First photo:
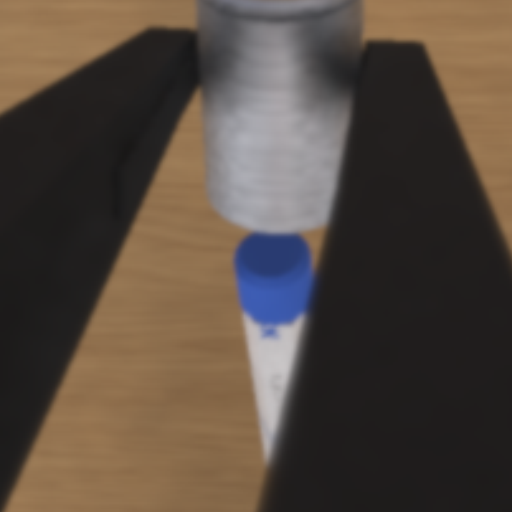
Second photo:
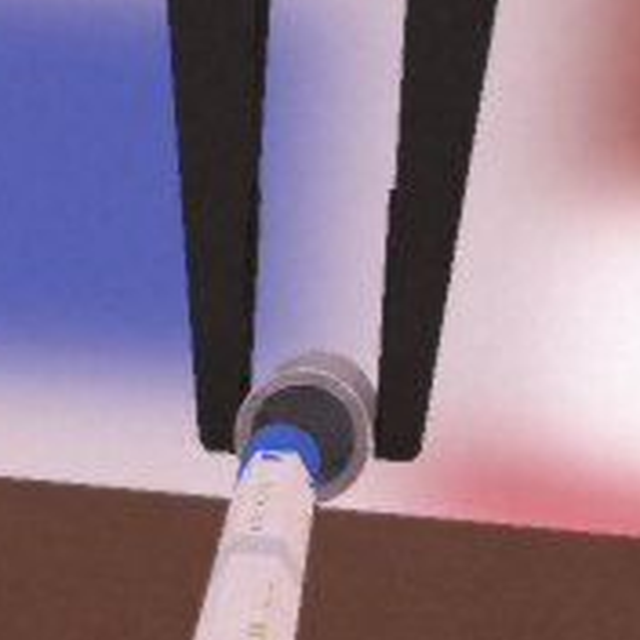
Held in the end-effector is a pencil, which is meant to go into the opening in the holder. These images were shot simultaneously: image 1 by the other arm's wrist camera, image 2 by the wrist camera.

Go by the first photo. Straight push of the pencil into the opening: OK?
Not yet. Swing the pencil's tail end 3° left and 11° toward the camera, pivoting on its leading end. Then slide it straight in.
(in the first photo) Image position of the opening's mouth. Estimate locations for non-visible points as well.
[282, 186]
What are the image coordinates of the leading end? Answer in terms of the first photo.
[271, 252]
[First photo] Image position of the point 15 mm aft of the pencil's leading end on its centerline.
[279, 320]
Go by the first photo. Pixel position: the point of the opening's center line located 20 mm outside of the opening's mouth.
[284, 307]
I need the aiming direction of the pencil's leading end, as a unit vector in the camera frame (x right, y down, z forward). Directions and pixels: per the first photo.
[-0.05, -0.77, -0.63]
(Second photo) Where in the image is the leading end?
[281, 458]
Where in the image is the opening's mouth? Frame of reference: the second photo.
[302, 438]
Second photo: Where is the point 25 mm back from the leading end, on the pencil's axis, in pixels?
[266, 531]
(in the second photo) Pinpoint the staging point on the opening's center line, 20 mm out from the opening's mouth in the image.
[289, 458]
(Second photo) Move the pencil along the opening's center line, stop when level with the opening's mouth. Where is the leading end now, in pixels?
[289, 446]
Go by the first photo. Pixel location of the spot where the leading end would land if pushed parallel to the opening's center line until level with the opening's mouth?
[270, 179]
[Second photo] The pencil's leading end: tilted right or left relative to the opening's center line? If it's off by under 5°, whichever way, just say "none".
none
